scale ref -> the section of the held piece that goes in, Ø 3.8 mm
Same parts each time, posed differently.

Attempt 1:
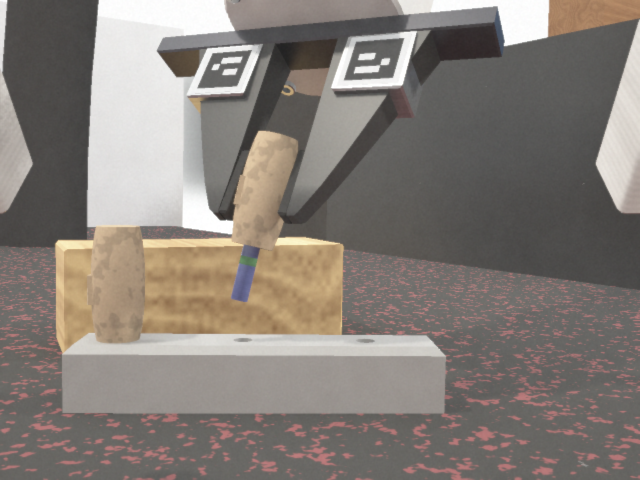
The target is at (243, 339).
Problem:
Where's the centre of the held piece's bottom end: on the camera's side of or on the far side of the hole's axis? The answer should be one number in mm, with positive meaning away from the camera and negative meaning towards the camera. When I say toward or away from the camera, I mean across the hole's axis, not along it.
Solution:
-1.5

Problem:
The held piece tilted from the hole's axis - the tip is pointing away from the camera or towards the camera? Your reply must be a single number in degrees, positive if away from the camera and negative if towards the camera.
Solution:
-5.4
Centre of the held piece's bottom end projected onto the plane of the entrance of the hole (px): (238, 341)

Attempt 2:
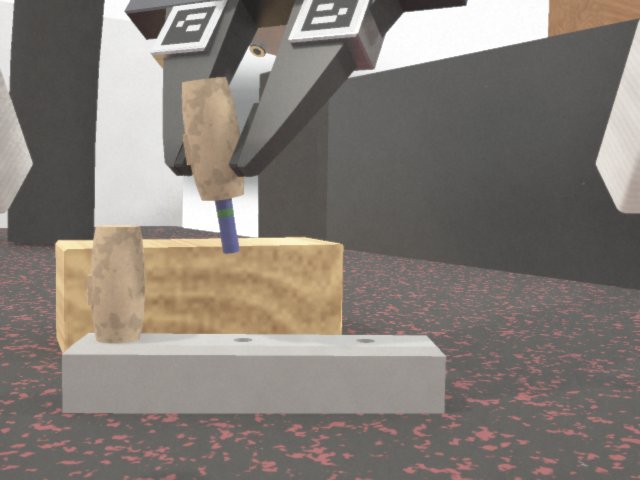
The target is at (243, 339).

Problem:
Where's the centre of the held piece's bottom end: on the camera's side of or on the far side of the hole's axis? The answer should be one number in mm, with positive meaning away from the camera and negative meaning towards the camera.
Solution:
-0.5

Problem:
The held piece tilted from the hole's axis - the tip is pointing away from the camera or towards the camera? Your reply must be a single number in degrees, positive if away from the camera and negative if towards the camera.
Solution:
6.3
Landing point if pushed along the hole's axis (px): (230, 340)

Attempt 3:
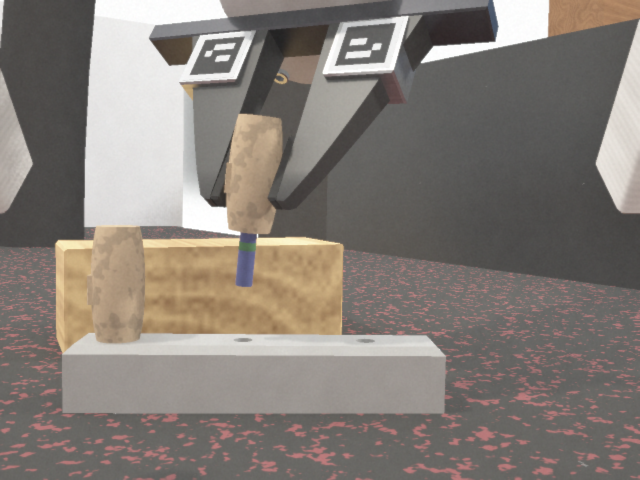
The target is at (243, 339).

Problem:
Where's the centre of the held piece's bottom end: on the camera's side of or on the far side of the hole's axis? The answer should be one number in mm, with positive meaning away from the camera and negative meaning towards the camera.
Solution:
-0.2

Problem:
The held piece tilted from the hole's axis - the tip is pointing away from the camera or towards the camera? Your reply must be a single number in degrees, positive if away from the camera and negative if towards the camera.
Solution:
3.0
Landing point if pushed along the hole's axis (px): (243, 340)

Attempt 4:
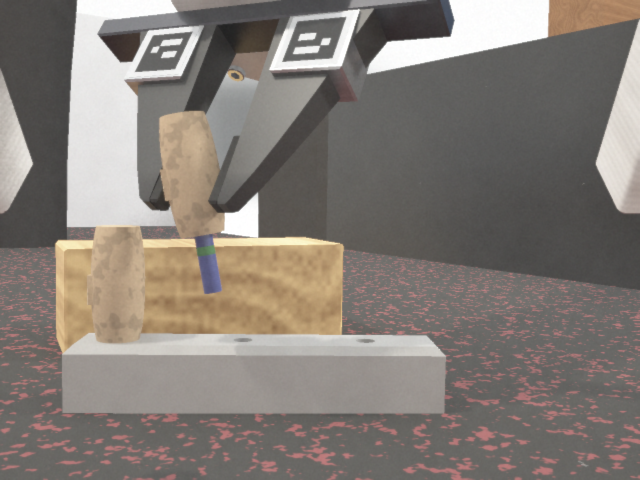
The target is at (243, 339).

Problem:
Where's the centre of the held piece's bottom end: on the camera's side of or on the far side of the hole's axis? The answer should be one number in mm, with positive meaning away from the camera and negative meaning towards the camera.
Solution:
-8.3

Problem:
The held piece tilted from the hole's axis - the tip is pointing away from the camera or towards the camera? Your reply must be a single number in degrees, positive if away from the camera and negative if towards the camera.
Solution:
-1.9
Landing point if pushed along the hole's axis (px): (212, 348)

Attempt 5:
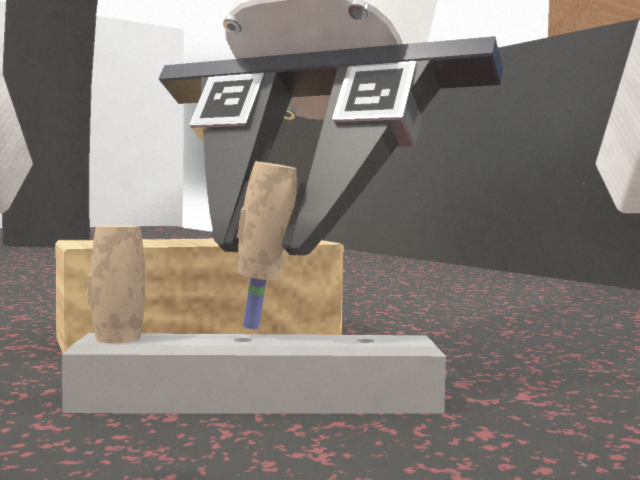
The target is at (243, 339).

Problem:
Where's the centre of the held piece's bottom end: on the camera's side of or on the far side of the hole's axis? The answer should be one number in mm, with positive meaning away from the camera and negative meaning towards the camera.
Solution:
3.4

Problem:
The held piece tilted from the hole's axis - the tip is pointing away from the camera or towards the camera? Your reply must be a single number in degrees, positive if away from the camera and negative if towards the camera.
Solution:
4.6
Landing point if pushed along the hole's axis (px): (250, 336)

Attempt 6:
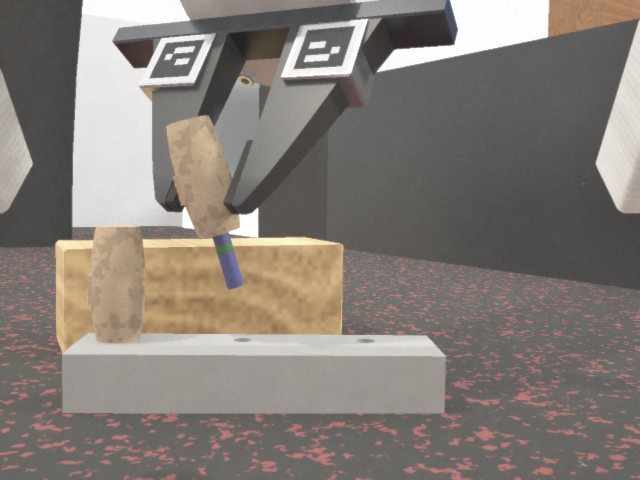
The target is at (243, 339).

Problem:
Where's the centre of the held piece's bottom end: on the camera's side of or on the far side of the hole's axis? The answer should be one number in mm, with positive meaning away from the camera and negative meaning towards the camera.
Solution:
-1.7

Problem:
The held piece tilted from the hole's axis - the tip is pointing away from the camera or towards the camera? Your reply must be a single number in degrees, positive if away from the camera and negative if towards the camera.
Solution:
0.7
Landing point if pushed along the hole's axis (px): (235, 341)

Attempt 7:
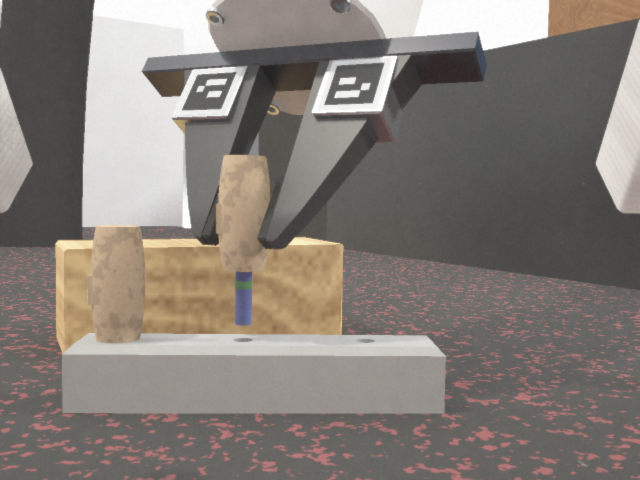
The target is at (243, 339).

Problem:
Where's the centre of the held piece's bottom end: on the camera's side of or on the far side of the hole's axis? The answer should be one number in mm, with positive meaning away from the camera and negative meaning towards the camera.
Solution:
0.0

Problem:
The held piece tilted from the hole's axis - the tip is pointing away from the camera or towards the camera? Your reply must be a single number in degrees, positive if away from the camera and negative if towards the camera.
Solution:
0.0
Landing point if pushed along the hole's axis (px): (243, 339)

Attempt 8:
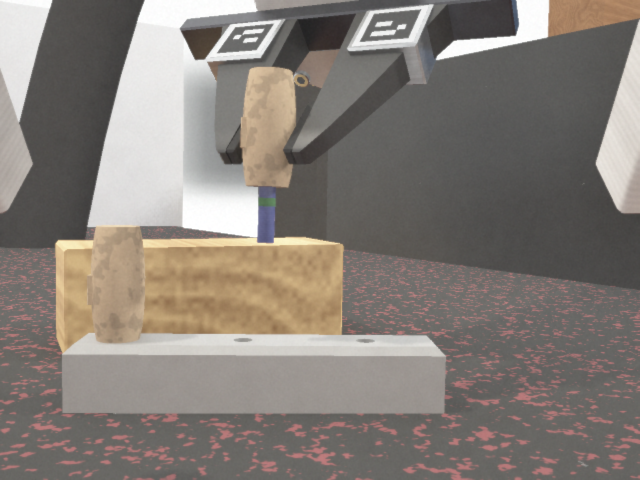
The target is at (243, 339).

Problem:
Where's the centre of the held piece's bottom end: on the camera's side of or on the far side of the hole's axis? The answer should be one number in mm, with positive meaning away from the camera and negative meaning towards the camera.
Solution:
-2.6

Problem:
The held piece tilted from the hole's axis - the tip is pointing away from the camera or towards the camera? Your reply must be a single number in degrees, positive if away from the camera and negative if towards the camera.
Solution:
-1.8
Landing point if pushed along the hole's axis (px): (264, 342)
